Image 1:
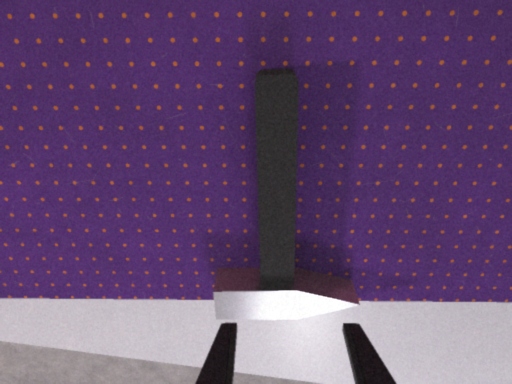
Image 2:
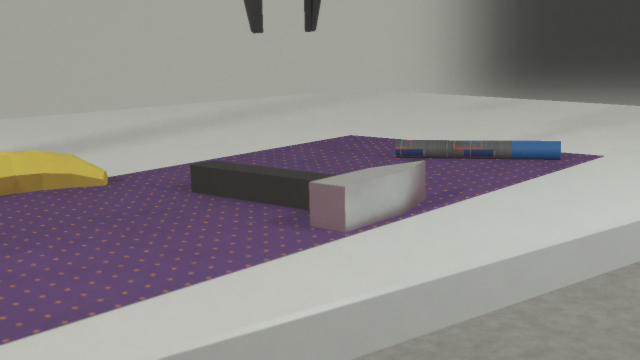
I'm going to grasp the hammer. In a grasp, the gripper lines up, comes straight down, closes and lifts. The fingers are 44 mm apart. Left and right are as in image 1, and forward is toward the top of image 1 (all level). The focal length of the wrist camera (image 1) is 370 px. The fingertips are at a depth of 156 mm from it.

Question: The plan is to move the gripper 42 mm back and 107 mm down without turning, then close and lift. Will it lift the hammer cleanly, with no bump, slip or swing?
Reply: Yes.
